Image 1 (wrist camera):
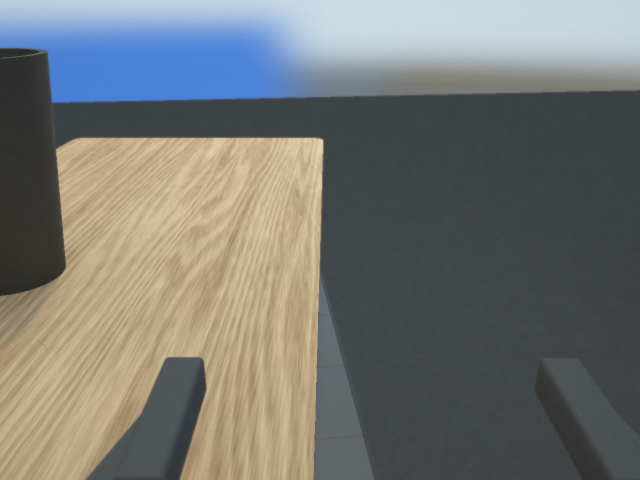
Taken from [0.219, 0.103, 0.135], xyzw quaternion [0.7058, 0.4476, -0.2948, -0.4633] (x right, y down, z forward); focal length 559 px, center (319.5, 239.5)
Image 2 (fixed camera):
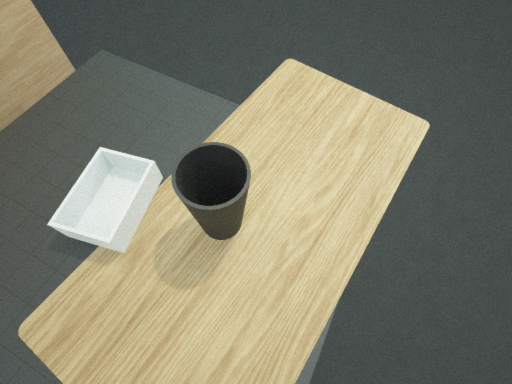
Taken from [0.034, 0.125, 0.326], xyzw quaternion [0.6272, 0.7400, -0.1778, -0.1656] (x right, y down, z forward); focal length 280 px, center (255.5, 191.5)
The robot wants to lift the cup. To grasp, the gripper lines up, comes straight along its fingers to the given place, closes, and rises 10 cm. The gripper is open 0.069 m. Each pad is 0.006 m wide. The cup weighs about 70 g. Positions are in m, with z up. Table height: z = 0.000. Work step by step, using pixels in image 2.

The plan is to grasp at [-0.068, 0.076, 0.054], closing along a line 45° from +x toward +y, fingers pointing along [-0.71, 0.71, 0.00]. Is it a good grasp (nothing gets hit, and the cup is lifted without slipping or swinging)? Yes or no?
Open fingertips: [201, 198] and [237, 249]
Their height above the table: 0.054 m
Way in: a finger hits the cup at [189, 203].
Answer: No
